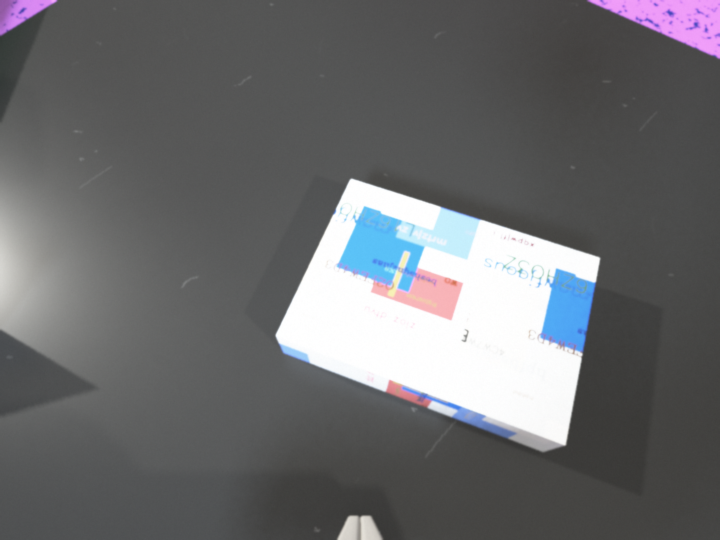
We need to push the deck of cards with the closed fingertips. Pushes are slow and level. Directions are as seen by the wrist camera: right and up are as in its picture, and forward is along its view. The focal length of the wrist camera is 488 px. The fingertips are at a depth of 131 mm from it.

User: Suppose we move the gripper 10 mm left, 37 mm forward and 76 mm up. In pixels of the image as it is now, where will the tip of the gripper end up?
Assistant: (329, 254)

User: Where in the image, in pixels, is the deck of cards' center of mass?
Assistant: (440, 305)

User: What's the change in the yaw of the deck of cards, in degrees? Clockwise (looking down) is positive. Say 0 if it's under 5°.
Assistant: 37

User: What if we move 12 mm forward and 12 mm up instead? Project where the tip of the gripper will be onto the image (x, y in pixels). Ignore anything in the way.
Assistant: (359, 469)

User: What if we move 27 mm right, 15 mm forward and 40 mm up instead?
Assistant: (448, 372)
